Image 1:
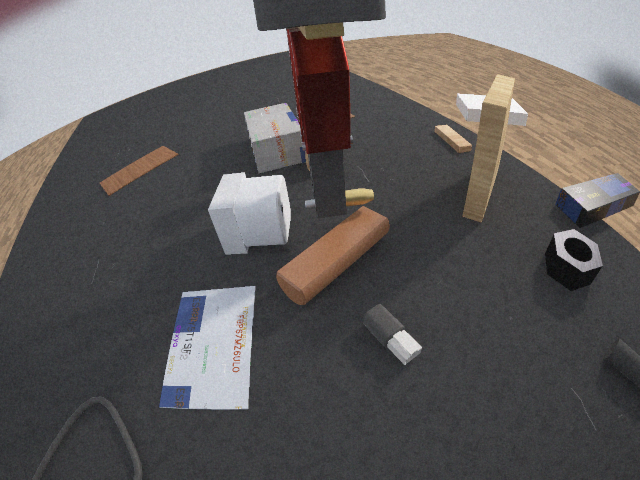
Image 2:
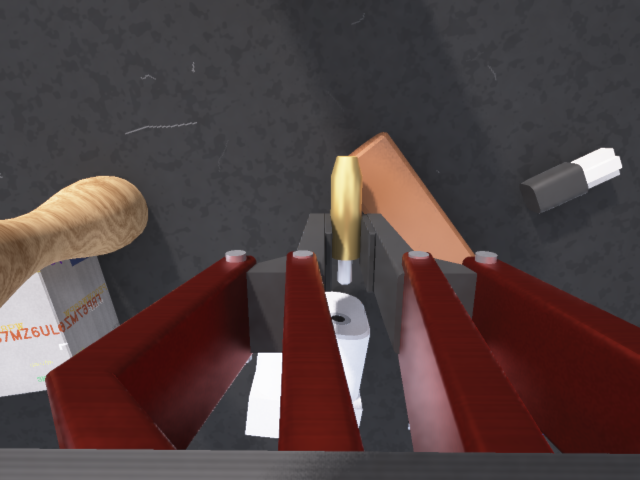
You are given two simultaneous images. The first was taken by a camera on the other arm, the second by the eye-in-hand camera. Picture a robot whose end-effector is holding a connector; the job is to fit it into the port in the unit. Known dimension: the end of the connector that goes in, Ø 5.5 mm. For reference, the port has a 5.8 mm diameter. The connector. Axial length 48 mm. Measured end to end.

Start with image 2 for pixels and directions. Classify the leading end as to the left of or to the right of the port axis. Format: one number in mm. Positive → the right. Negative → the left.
0.2

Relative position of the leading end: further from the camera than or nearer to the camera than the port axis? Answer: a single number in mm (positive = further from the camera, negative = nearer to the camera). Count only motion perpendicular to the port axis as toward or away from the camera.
-2.2

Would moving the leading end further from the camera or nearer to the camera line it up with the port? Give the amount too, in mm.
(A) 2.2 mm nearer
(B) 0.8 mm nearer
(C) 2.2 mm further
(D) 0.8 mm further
C

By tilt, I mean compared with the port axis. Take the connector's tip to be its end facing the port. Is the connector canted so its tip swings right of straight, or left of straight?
Right

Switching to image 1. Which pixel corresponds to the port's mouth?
(282, 208)

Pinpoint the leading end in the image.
(305, 204)

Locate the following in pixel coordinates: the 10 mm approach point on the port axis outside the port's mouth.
(296, 207)

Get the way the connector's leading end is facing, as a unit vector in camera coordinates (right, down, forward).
[-0.99, 0.15, -0.02]

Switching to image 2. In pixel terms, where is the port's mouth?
(338, 318)

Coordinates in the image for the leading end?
(344, 282)

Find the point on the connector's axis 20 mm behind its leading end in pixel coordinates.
(345, 232)

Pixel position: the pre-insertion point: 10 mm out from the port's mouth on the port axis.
(341, 296)

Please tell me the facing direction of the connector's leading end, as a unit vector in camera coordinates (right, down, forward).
[0.00, 0.96, 0.27]

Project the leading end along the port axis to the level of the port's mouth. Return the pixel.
(338, 321)

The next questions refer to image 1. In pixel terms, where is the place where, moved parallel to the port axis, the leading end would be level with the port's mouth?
(281, 206)
